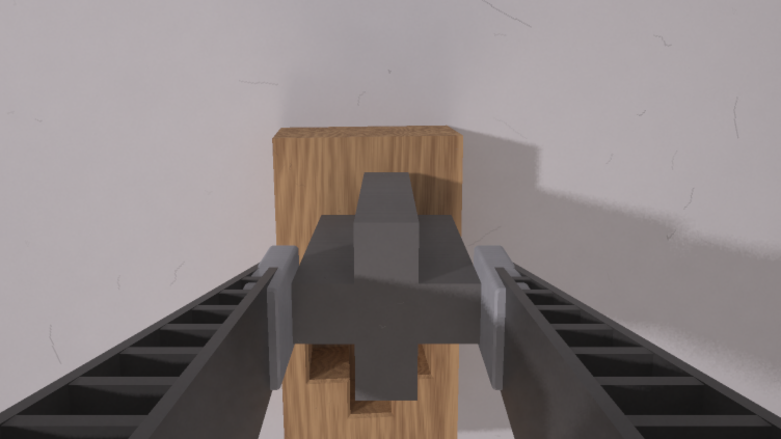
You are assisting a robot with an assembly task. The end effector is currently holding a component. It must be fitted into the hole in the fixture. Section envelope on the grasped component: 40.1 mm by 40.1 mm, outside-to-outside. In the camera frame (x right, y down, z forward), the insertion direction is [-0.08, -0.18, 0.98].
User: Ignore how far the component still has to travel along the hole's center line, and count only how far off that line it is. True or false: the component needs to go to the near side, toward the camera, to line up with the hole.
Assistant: False

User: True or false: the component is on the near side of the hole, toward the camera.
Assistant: True

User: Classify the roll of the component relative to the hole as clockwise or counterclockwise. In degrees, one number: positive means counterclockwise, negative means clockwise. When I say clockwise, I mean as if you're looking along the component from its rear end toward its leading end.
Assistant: 0

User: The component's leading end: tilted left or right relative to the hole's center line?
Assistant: right

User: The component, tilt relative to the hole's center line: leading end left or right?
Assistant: right

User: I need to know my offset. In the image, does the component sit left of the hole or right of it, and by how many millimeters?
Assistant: Right of it, 11.3 mm

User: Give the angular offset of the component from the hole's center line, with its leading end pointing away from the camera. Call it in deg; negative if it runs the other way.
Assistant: 2

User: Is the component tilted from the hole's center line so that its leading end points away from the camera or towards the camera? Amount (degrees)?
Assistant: 2° away

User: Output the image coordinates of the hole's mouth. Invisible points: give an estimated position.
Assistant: [370, 359]

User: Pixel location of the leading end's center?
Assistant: [386, 235]

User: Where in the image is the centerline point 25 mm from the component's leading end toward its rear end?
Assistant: [386, 261]

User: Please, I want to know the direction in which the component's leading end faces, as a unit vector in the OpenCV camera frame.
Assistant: [0.00, -0.17, 0.99]

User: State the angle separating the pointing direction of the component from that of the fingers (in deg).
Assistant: 0

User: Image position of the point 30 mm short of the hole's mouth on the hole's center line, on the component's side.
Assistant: [376, 412]

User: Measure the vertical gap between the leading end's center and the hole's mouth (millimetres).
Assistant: 3.1

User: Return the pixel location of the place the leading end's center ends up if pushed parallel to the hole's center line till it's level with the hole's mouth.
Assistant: [385, 233]
